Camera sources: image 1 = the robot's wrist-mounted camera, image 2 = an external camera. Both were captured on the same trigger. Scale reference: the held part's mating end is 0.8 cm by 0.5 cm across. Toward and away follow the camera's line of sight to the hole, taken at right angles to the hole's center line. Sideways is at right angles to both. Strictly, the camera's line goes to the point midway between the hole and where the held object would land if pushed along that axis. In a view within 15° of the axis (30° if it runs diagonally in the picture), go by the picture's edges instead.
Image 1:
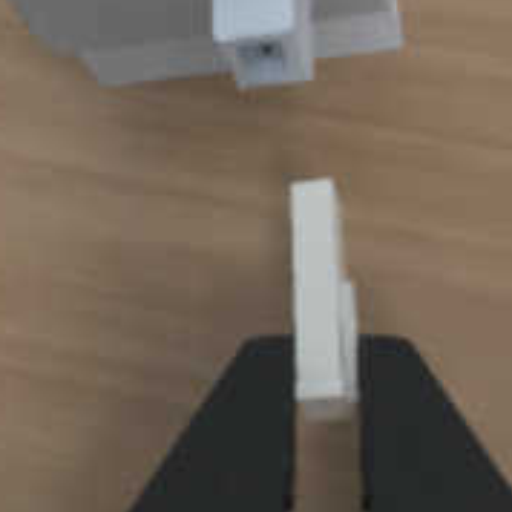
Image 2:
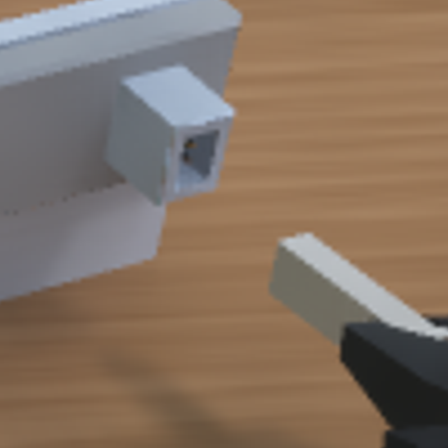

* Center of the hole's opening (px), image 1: (265, 61)
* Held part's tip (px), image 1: (316, 194)
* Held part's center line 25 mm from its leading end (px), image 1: (324, 385)
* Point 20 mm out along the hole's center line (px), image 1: (270, 209)
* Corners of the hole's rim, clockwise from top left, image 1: (235, 47), (280, 41), (294, 75), (252, 80)
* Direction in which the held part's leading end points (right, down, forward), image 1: [-0.04, -0.91, 0.42]
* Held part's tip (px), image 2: (286, 261)
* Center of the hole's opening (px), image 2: (196, 159)
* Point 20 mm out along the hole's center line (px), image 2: (291, 242)
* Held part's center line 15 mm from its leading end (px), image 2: (362, 319)
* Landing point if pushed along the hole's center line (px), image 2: (213, 197)
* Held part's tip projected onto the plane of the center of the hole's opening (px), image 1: (311, 84)

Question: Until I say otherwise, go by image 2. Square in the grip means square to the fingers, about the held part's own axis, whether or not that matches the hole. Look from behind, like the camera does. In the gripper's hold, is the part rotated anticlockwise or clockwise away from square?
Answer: It's rotated anticlockwise by 9 degrees.

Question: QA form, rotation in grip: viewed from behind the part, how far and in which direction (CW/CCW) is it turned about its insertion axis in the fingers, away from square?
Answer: 9° CCW

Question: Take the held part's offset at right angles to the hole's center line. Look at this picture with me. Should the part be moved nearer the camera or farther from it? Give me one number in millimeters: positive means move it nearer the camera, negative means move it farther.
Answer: +8.3 mm

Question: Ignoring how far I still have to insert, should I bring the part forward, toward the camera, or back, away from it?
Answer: I should bring it forward.

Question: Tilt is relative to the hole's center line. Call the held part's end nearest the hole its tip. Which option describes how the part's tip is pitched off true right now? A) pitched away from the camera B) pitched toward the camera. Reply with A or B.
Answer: A

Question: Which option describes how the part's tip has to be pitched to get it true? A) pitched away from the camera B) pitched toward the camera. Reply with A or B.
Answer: B
